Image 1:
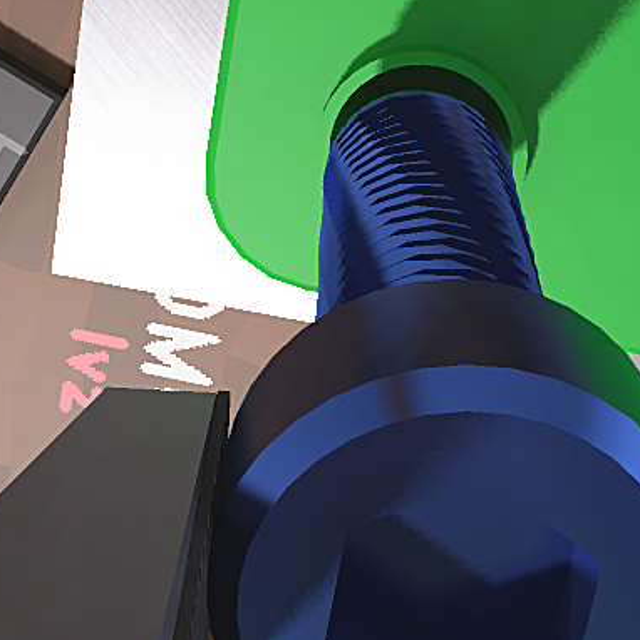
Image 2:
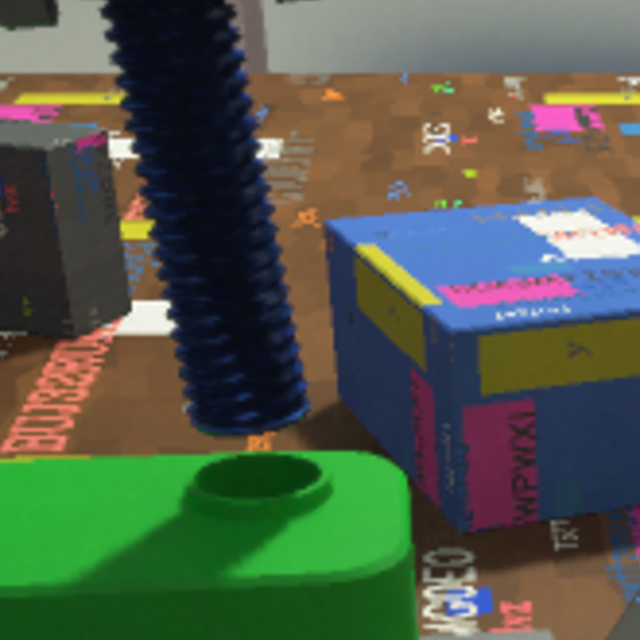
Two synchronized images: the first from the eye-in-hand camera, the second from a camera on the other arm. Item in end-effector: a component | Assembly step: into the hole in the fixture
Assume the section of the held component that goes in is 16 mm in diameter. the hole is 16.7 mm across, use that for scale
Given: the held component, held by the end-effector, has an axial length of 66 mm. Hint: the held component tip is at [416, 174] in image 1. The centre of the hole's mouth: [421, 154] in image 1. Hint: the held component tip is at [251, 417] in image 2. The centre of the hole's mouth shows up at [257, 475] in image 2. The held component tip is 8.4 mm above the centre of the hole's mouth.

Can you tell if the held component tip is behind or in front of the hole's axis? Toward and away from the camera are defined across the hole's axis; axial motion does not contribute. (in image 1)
in front

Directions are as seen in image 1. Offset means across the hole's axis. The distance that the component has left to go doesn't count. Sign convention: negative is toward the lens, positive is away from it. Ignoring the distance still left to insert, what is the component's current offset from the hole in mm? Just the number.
-0.8

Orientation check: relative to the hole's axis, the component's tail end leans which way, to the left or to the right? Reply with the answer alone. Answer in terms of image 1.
right

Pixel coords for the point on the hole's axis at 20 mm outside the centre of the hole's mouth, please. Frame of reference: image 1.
[408, 231]

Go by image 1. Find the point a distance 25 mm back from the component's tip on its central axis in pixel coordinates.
[428, 286]

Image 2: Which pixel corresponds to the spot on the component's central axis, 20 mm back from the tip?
[220, 265]

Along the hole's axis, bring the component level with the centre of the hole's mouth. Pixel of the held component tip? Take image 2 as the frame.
[258, 477]

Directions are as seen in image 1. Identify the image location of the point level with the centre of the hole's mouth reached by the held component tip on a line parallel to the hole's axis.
[421, 145]

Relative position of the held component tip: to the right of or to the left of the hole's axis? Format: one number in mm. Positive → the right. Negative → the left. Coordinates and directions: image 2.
0.1
